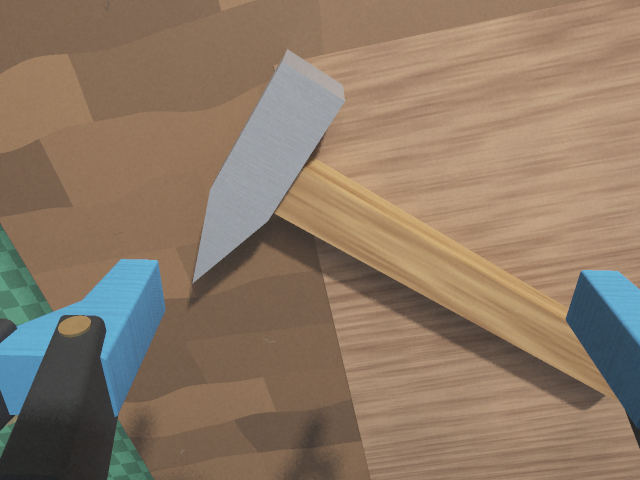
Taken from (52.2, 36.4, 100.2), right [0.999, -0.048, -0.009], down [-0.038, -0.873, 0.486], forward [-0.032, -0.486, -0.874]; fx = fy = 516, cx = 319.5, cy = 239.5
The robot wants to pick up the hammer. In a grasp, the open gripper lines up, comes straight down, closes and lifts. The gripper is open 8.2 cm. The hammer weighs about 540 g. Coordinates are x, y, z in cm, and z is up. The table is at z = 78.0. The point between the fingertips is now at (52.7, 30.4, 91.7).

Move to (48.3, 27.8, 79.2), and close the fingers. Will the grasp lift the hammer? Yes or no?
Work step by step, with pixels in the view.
Open fingertips: (151, 178) and (339, 182)
Their height above the table: 1.2 cm
Way in: a finger hits the hammer at (339, 189).
Answer: No
